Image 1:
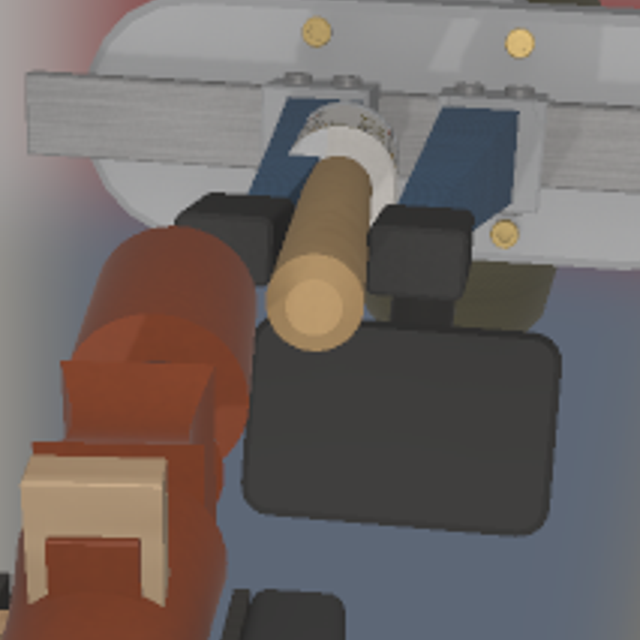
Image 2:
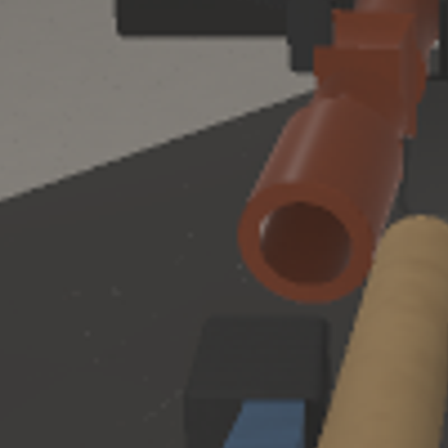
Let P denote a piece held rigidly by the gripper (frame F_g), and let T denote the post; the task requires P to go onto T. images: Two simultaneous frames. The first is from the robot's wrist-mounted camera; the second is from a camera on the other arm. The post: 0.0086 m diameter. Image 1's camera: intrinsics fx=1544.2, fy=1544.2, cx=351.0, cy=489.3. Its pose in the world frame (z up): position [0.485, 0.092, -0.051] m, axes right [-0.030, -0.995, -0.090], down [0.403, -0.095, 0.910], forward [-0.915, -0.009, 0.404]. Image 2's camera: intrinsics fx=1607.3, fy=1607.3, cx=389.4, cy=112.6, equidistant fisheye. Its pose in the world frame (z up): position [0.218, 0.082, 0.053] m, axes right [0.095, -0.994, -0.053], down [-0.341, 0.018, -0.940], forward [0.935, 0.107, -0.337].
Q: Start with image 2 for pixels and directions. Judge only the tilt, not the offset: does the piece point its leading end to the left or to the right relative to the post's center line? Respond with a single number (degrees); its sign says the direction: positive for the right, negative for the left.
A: 0

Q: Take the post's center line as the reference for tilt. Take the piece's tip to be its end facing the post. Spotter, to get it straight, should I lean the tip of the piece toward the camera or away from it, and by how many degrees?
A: Toward the camera, 9°

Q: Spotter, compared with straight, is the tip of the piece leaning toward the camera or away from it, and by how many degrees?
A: Away from the camera, 9°

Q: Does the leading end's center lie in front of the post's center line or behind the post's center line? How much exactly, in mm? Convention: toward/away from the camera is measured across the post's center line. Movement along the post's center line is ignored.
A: Behind, 3.6 mm

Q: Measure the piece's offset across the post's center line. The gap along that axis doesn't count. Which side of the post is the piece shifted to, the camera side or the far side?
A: The far side, 3.6 mm.

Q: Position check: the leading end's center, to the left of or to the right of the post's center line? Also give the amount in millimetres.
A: Left, 11.1 mm

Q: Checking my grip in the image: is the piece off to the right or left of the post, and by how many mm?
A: Left, 11.1 mm
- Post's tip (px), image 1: [313, 307]
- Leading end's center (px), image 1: [176, 302]
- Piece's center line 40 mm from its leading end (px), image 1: [127, 538]
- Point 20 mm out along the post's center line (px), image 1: [301, 367]
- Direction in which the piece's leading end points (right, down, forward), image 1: [-0.02, -0.48, 0.88]
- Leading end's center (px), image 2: [305, 244]
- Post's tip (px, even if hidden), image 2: [423, 251]
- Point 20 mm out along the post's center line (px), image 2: [438, 186]
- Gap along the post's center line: 1.3 mm
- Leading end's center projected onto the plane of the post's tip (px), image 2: [303, 249]
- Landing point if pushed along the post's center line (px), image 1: [178, 298]

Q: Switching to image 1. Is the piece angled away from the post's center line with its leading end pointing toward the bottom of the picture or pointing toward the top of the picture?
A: Up

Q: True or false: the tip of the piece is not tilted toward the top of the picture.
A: False
